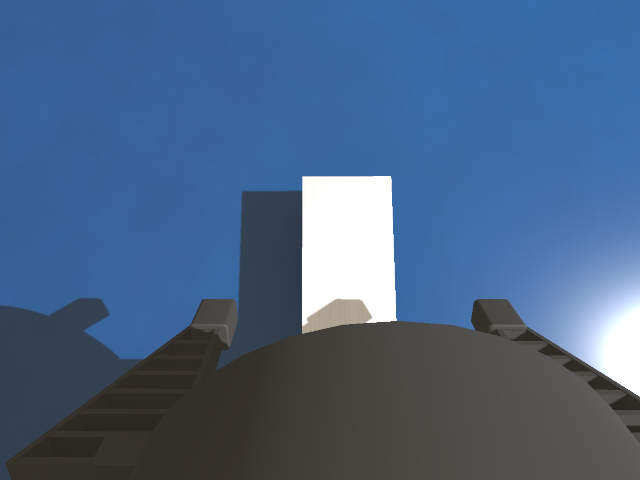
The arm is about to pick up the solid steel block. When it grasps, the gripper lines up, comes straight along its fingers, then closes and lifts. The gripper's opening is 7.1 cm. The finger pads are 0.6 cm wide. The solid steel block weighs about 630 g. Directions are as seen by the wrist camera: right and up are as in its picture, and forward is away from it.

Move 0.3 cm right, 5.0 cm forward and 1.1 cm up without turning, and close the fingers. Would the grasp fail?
No.

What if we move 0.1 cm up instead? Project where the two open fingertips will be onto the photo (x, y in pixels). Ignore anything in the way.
[237, 308] and [471, 309]

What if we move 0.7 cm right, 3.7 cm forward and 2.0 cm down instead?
[273, 347] and [459, 348]
